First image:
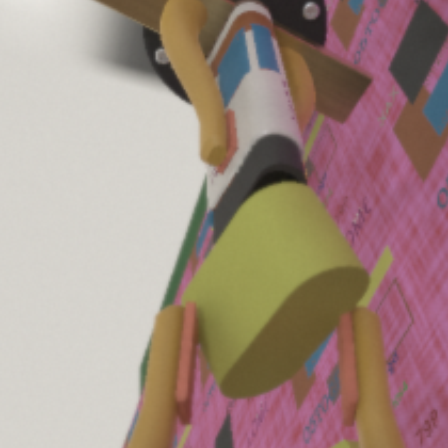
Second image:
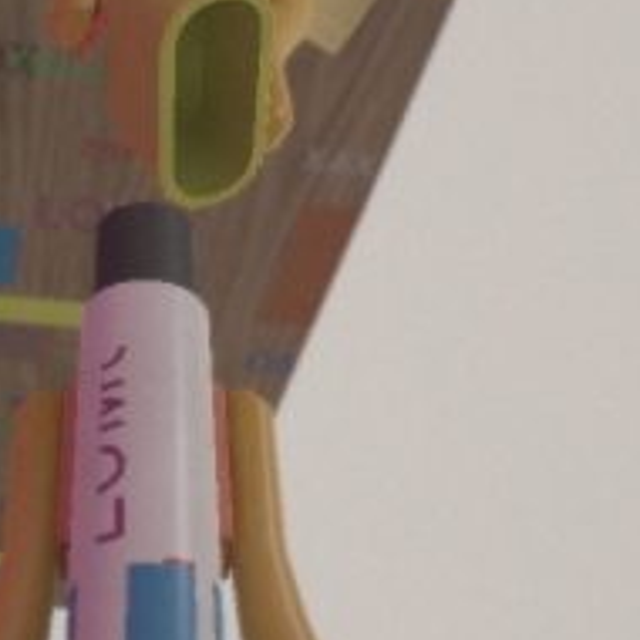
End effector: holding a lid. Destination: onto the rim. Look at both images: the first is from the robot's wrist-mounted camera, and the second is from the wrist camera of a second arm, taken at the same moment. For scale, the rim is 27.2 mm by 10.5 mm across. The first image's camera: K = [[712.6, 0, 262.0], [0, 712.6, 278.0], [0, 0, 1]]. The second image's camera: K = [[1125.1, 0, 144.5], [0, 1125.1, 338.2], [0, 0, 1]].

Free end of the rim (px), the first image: (259, 219)
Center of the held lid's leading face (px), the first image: (246, 253)
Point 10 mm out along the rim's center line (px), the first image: (263, 248)
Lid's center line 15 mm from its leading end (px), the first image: (285, 324)
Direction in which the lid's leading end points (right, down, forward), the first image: [-0.41, -0.74, 0.54]
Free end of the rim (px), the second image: (144, 294)
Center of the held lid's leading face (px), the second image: (216, 104)
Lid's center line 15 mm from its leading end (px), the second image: (165, 44)
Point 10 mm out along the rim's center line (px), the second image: (144, 233)
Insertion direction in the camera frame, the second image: [0.00, 0.74, -0.67]
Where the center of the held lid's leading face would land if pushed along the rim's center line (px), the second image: (226, 247)
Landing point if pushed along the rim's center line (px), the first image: (238, 174)
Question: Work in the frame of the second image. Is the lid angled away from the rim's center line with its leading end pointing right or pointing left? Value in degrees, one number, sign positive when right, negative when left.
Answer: 24
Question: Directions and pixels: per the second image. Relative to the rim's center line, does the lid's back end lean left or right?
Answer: Left
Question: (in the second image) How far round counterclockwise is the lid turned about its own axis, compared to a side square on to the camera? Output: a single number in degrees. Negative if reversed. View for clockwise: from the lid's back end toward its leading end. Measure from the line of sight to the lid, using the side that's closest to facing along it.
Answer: 34
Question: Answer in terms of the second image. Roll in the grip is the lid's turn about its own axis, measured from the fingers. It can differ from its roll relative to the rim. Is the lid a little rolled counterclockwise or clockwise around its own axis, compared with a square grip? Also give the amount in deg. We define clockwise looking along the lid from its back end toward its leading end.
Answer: Clockwise, 33°
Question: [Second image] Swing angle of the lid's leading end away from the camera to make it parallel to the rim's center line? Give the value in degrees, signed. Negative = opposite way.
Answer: 1
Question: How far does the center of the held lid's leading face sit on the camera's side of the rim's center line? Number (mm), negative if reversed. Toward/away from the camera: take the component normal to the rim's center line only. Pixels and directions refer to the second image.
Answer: 6.8
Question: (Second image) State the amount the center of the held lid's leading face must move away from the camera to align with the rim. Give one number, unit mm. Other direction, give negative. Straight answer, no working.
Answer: 6.8
